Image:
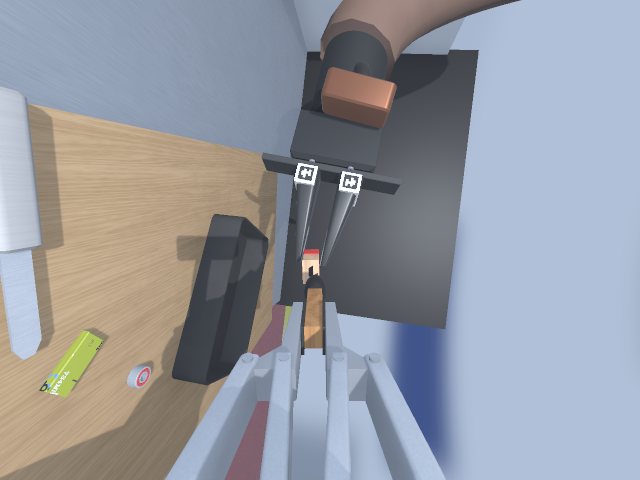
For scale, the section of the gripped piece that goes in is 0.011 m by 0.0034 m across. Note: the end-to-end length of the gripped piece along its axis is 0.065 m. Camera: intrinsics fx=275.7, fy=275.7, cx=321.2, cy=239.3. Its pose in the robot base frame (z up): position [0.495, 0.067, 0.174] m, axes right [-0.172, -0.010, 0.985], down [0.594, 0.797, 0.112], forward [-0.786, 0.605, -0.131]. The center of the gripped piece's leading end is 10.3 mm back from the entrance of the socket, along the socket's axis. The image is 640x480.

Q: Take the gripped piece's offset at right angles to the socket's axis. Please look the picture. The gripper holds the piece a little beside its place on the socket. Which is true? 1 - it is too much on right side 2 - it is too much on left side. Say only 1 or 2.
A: 1
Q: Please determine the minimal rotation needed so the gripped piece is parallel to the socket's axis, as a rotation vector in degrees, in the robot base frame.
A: [0, 0, 0]
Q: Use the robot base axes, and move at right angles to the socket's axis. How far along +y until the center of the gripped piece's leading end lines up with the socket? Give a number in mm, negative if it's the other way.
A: -0.5
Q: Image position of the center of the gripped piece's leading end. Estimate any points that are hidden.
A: (315, 279)
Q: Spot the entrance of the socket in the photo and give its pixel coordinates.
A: (310, 272)
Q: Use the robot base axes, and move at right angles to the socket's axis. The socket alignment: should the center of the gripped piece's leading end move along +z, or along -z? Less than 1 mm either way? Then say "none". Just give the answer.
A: -z
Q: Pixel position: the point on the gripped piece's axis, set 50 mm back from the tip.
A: (314, 319)
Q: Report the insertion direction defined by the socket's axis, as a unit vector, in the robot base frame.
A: [-0.94, 0.30, -0.16]
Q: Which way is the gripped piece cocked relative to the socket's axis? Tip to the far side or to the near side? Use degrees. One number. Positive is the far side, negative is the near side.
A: 0
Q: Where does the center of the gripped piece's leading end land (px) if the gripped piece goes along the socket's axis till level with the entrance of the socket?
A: (316, 272)
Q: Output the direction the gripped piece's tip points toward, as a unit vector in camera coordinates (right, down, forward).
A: [0.00, -0.33, 0.94]
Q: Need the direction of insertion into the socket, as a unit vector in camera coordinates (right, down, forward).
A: [0.00, -0.33, 0.94]
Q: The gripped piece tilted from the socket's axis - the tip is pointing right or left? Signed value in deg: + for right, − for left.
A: 0
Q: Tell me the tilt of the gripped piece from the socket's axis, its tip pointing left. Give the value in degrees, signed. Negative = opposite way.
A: 0
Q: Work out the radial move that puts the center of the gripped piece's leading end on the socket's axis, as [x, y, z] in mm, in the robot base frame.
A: [0.5, -0.5, -4.1]
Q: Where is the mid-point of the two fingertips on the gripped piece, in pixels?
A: (314, 314)
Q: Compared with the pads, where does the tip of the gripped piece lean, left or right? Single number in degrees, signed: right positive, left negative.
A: 0
